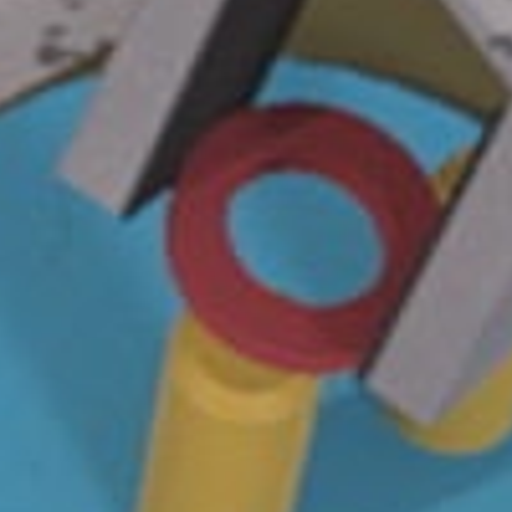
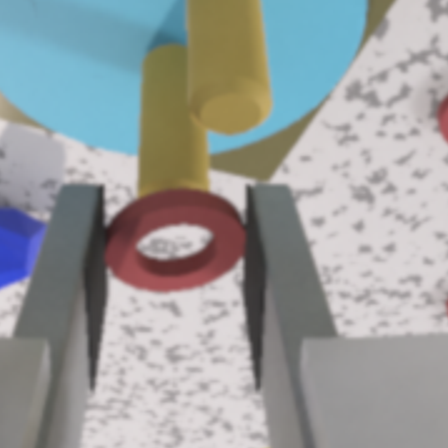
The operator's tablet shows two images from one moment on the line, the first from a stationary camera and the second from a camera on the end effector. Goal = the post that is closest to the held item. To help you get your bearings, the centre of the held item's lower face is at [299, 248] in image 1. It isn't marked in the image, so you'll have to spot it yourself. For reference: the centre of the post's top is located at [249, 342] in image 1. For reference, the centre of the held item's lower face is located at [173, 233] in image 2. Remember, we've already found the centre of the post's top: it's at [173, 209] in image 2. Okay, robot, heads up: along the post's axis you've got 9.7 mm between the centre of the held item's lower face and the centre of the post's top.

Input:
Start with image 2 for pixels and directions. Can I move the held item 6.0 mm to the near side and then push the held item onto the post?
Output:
No. That move goes the wrong way. Swing the held item's tail end 7.5° left and 2.9° to the far side, pivoting on its leading end. Shift the held item 6.0 mm to the far side. Then guide it straight on.
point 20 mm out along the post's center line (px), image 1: [272, 240]
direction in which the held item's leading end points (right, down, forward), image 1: [-0.18, 0.42, 0.89]
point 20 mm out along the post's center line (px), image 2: [173, 299]
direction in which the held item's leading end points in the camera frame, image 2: [-0.13, -0.68, 0.72]
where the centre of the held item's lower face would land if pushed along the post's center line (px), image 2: [173, 190]
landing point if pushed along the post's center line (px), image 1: [288, 297]

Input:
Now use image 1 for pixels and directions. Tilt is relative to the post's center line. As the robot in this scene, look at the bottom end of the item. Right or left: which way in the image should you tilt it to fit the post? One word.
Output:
right
